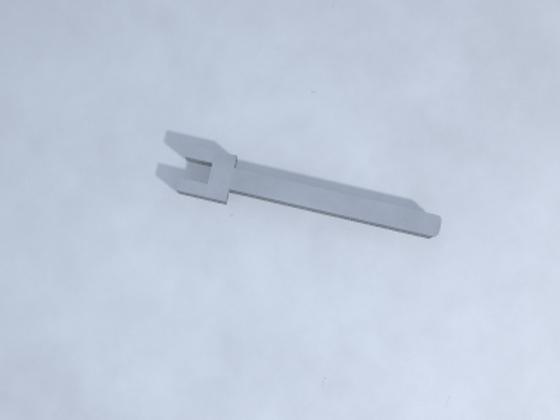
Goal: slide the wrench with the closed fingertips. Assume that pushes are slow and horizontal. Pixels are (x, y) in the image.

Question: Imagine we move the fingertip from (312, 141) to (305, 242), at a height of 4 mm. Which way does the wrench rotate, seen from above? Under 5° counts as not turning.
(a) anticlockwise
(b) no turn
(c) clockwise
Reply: c
